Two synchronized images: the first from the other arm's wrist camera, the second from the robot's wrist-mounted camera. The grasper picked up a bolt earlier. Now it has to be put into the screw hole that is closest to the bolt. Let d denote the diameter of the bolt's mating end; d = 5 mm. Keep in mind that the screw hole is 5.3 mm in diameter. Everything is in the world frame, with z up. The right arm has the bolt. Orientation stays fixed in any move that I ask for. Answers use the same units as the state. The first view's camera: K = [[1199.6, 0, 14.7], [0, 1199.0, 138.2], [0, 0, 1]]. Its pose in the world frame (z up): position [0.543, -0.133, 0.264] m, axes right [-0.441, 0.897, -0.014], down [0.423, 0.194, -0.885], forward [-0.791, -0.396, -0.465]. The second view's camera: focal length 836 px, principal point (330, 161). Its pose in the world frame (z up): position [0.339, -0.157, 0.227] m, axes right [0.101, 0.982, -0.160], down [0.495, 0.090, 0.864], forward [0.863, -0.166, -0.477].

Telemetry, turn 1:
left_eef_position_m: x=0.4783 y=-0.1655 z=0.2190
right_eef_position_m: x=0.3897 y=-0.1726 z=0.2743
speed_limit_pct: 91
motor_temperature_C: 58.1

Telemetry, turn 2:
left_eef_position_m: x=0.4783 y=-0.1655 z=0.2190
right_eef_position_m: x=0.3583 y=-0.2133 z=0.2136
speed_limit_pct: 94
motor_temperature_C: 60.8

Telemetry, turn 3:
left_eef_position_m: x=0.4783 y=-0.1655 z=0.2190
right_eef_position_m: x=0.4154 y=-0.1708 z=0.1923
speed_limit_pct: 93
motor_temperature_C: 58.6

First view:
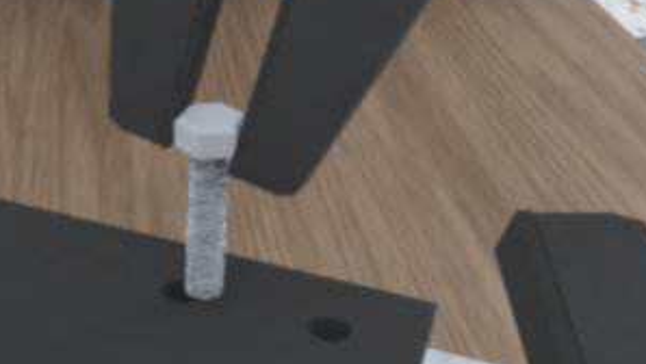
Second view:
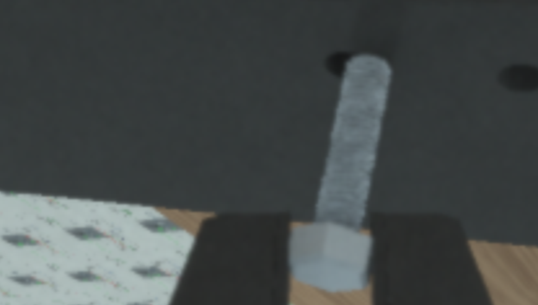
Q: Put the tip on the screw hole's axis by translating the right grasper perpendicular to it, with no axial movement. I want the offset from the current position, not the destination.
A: x=0.0008 y=-0.0027 z=0.0000
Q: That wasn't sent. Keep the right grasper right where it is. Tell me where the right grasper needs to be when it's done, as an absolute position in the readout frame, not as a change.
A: x=0.4154 y=-0.1708 z=0.1923
